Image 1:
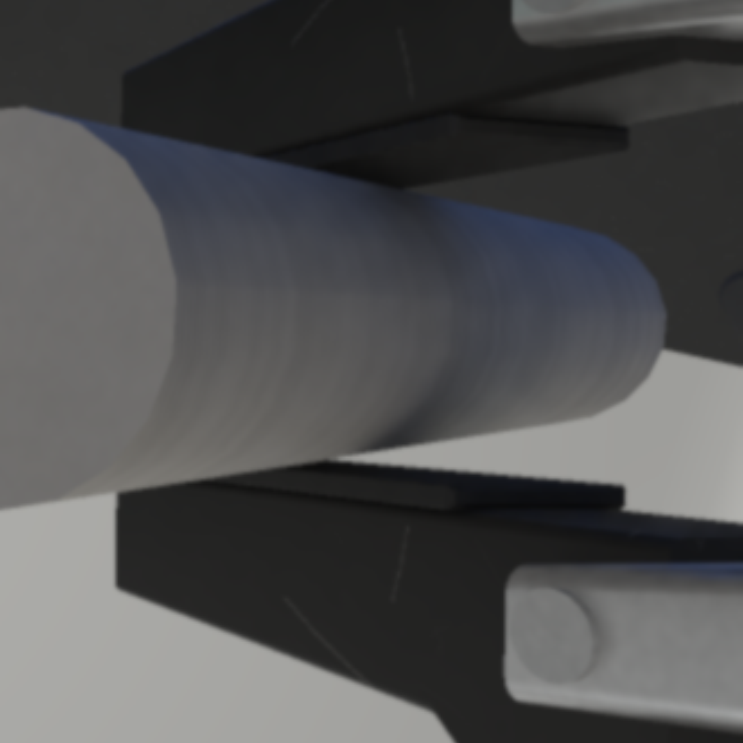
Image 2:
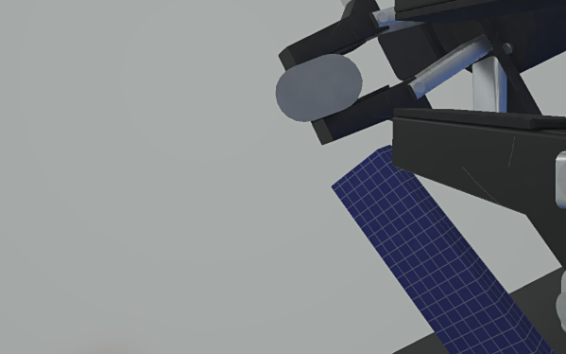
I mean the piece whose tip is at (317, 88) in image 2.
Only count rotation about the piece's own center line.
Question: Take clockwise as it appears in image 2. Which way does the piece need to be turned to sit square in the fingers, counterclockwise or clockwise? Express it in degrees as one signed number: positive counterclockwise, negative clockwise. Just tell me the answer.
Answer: 5
